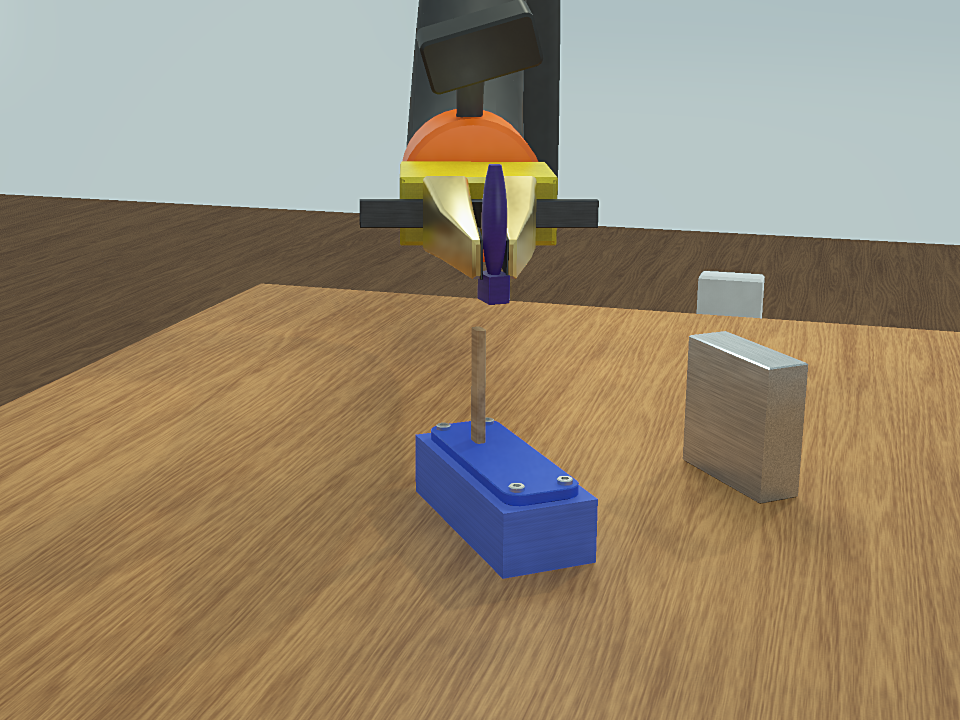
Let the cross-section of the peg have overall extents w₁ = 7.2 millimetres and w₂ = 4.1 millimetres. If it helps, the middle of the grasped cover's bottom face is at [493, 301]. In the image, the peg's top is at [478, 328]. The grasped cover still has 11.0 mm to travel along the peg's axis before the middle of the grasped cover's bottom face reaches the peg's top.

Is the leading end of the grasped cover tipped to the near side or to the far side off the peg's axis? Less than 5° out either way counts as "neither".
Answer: neither
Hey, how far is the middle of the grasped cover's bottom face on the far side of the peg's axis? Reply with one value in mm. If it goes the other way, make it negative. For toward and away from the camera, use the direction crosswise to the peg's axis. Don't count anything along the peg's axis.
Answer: 0.5
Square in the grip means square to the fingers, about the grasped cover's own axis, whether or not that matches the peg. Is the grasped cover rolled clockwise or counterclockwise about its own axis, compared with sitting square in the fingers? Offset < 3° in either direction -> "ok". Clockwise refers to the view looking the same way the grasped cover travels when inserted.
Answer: Counterclockwise
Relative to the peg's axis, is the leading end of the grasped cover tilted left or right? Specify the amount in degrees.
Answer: 0°
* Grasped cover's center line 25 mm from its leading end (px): [494, 237]
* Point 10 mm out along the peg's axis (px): [478, 303]
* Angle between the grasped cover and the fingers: 90°
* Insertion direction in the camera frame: [-0.01, 0.96, 0.27]
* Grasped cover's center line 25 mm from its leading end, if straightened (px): [494, 237]
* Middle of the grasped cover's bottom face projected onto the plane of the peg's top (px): [493, 328]
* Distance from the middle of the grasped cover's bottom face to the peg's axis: 5.7 mm
